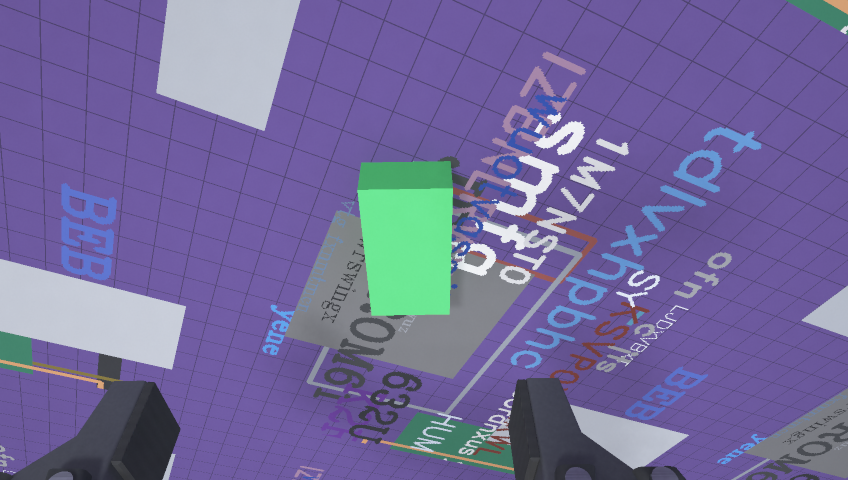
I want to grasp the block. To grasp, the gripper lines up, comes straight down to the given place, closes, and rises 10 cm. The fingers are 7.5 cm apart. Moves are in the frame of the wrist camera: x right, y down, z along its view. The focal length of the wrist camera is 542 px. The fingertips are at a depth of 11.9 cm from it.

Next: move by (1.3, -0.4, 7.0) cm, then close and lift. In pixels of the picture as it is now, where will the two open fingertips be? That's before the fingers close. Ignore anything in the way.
(299, 331) and (515, 330)

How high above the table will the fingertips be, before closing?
0.6 cm

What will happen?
The fingers miss it, and close on air.
